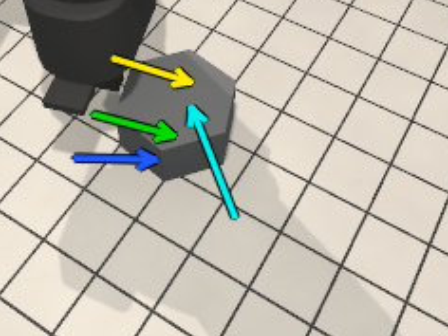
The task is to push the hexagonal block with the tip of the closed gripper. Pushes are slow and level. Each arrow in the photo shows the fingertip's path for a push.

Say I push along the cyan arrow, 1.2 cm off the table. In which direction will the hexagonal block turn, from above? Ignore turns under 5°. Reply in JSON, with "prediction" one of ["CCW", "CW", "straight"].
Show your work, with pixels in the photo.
The push goes from [234, 216] to [191, 108].
In the photo, it goes mostly up.
The center of mass is at [177, 113]. Projected to the push's height, it's at [177, 118].
The push's line passes right of the center of mass.
Pushing up, right of the center of mass, turns it counterclockwise.
Answer: {"prediction": "CCW"}
